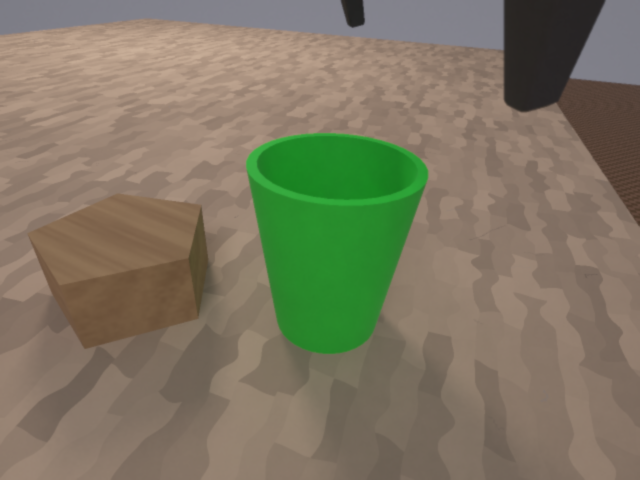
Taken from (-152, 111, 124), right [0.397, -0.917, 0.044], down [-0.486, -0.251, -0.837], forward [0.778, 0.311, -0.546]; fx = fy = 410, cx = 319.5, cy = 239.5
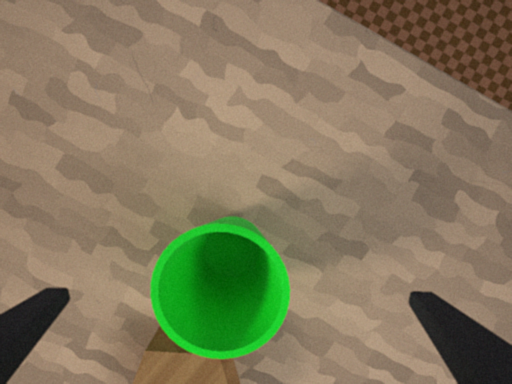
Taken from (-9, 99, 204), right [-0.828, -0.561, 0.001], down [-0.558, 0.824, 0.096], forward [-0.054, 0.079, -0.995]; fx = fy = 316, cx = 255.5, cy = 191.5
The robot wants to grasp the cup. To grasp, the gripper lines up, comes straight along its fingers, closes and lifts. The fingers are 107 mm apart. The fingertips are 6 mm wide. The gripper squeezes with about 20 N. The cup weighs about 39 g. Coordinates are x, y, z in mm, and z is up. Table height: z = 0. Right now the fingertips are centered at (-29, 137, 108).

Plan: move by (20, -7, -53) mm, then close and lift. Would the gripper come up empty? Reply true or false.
true

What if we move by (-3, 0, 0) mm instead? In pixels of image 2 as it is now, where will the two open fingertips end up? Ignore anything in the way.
(77, 299) and (416, 302)

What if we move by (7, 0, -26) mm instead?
(92, 256) and (363, 259)

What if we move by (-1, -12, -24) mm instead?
(124, 245) and (400, 248)

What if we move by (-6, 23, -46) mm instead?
(114, 299) and (342, 301)
